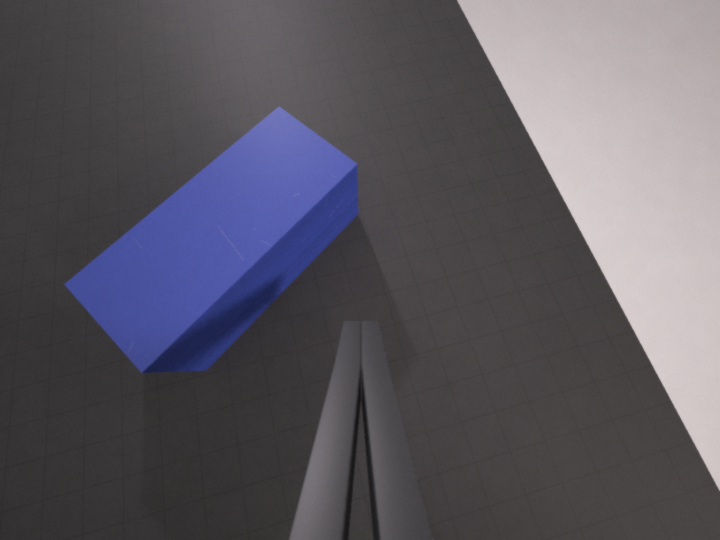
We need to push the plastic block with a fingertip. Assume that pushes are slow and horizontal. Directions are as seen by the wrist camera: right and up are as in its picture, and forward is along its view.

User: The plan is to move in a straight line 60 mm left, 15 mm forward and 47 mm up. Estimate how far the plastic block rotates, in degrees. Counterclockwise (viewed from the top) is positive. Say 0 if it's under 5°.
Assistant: 0
